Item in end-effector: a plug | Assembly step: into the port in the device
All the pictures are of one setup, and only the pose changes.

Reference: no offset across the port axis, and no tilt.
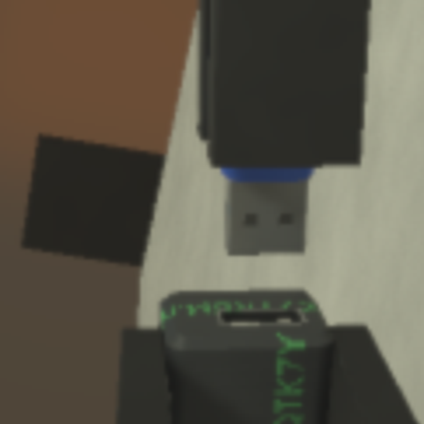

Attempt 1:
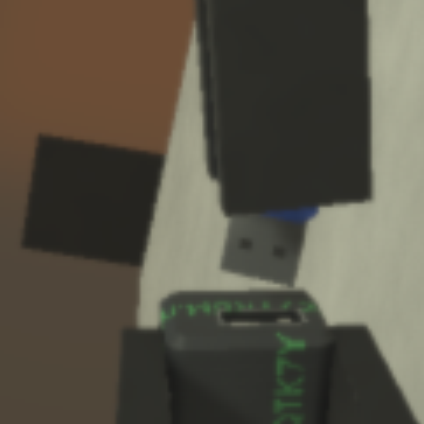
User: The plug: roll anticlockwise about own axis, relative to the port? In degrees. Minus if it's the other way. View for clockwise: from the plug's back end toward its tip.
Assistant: -18.0

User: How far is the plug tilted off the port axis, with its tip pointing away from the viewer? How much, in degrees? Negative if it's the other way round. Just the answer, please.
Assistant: 8.6

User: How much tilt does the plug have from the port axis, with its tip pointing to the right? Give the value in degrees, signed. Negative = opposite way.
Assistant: -8.1

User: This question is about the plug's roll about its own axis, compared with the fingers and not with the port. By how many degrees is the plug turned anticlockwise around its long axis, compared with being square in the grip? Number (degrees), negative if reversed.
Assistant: -17.5

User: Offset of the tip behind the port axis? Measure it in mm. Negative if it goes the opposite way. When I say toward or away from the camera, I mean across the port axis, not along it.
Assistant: 3.6

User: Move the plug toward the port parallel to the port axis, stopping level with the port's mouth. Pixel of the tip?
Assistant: [256, 307]

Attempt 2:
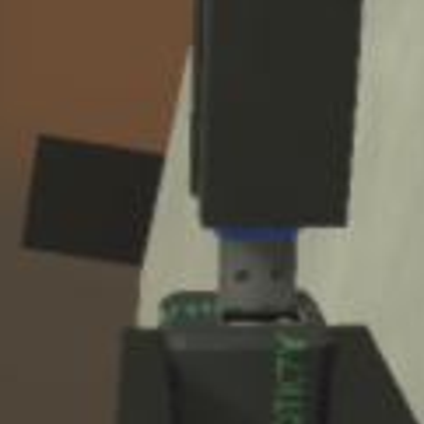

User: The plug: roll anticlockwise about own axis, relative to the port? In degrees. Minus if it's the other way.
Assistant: 0.0

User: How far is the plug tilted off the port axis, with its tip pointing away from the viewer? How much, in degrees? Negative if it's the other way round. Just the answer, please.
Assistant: 0.7

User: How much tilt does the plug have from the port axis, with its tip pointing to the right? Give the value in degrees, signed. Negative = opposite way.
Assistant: 1.5

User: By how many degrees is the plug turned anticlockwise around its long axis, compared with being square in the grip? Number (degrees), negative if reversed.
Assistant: 0.0

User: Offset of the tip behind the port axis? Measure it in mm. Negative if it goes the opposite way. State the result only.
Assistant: 2.0

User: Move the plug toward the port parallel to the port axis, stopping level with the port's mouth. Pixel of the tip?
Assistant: [255, 311]

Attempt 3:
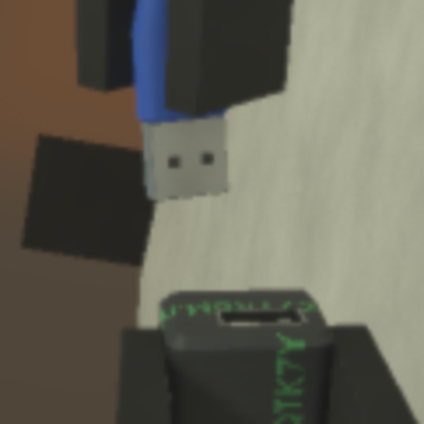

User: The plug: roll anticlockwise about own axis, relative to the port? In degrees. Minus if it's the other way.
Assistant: 13.0

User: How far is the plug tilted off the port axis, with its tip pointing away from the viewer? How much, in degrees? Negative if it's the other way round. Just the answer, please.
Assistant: -7.2

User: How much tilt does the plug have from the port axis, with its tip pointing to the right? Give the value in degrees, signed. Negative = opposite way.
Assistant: 4.7

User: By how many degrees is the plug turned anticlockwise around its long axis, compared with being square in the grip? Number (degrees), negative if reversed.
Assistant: -31.0

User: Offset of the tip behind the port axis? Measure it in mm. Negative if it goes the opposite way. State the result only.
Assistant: 3.5

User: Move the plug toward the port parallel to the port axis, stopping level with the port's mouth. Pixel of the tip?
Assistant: [185, 305]

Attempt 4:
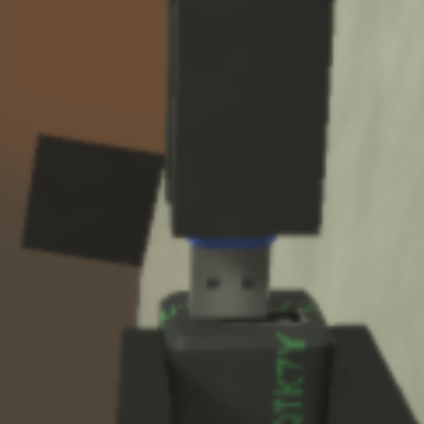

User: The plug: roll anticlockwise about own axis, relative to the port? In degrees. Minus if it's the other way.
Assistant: -1.0

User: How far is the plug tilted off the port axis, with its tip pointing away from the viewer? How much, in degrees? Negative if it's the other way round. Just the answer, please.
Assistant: 0.0

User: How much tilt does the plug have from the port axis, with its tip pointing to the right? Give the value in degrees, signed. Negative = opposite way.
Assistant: -0.4

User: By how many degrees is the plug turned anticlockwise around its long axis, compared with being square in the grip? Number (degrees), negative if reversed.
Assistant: 0.1

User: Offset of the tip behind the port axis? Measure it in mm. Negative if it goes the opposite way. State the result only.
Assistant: -0.7

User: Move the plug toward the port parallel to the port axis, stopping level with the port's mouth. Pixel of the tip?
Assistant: [227, 317]

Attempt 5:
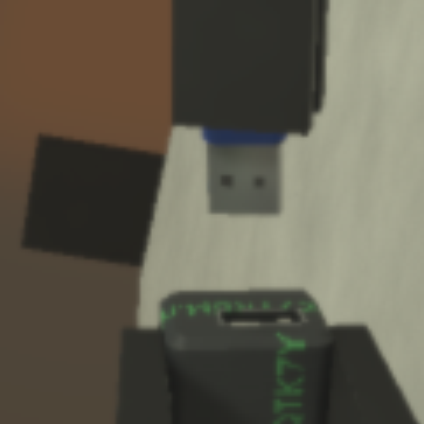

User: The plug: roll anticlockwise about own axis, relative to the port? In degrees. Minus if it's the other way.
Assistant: -19.2

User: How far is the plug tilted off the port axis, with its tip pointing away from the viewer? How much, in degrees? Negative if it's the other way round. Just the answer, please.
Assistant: -2.5

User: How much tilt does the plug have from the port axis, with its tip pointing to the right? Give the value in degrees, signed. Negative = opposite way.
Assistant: 3.2

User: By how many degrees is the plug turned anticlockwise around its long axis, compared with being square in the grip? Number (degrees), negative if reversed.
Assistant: 0.1

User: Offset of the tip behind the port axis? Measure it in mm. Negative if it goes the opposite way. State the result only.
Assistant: 14.6

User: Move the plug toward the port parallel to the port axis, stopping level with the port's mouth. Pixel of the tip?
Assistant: [243, 280]

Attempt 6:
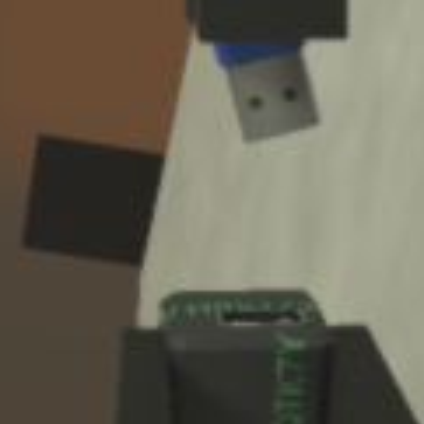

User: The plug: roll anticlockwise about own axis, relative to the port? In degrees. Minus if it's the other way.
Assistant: -15.7

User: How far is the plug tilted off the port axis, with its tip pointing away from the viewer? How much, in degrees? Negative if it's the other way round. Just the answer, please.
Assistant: -3.5

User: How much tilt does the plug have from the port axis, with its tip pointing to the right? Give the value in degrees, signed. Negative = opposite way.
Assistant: 16.8

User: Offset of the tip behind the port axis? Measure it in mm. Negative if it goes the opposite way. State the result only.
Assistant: 4.8

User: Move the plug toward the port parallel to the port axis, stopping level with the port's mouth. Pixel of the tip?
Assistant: [276, 305]

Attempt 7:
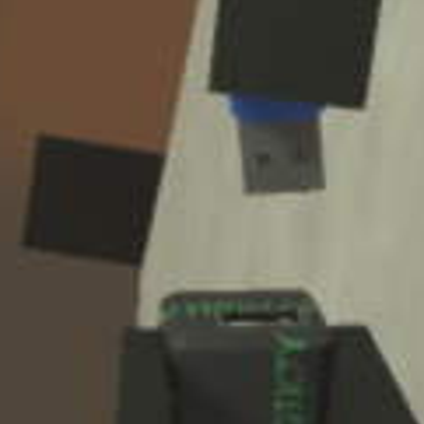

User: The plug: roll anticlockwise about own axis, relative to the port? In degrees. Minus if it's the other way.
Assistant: -12.7

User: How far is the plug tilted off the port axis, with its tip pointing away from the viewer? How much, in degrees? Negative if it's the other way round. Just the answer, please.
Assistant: 7.0

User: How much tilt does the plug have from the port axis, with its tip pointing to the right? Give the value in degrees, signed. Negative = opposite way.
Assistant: 6.9

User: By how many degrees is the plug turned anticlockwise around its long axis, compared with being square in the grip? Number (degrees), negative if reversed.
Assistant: -5.3

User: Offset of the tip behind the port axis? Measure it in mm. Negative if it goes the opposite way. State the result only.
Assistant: -2.3

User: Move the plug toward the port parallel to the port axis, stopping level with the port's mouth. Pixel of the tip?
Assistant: [278, 323]
